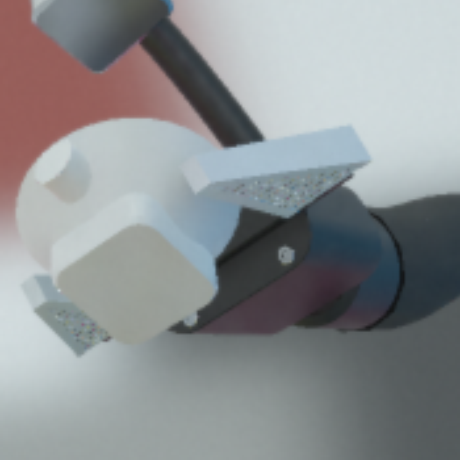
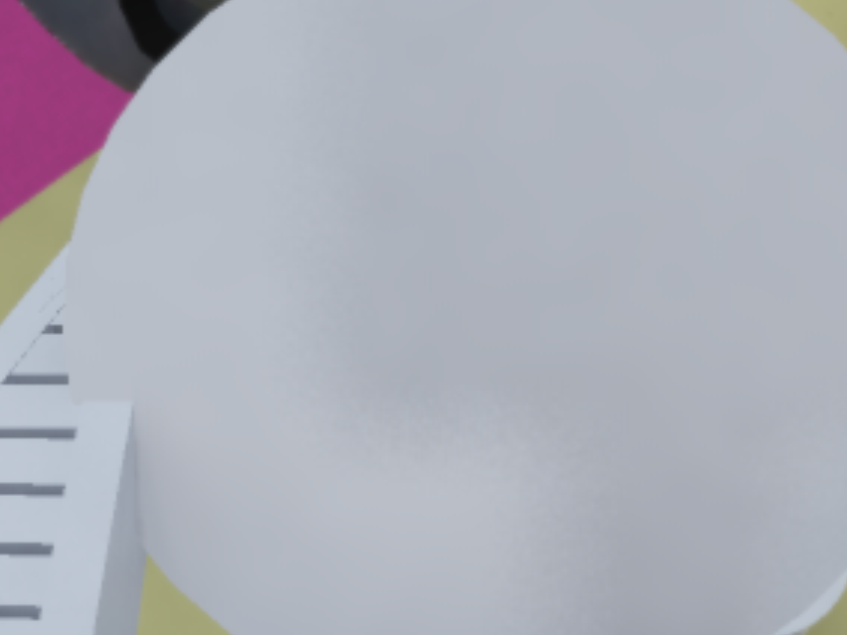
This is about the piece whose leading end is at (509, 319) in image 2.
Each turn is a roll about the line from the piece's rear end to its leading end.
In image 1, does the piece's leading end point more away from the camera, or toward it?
toward
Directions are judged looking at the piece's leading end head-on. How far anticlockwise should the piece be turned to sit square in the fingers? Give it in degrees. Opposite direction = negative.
2
